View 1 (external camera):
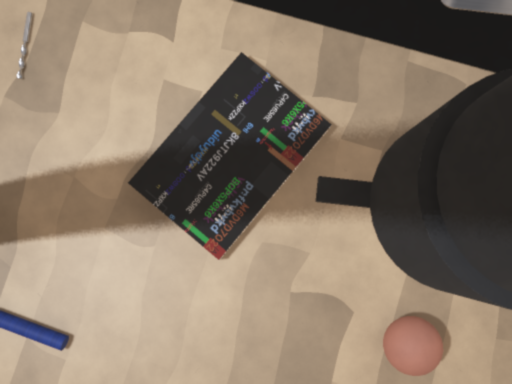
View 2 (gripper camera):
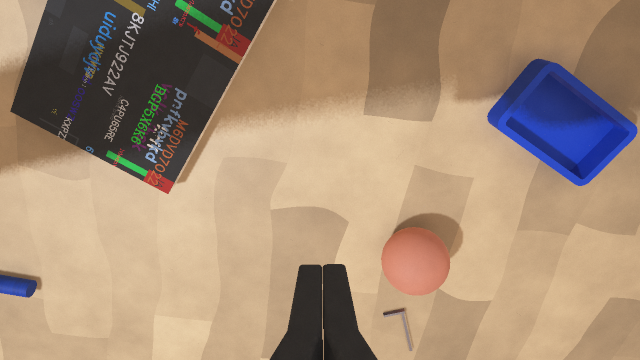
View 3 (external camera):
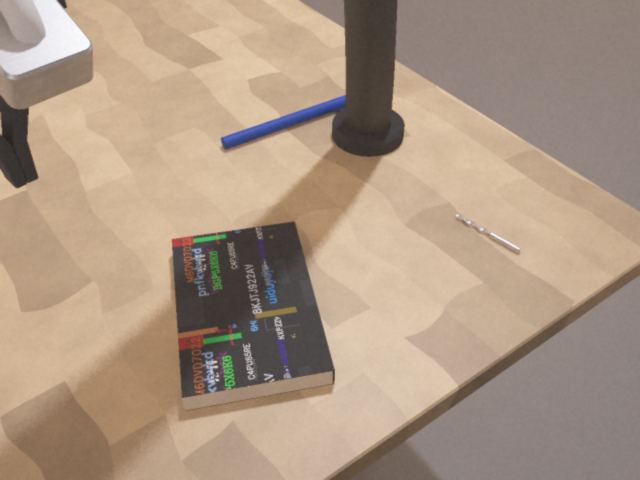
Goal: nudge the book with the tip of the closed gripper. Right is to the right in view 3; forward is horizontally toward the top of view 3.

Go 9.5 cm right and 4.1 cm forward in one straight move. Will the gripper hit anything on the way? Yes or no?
No
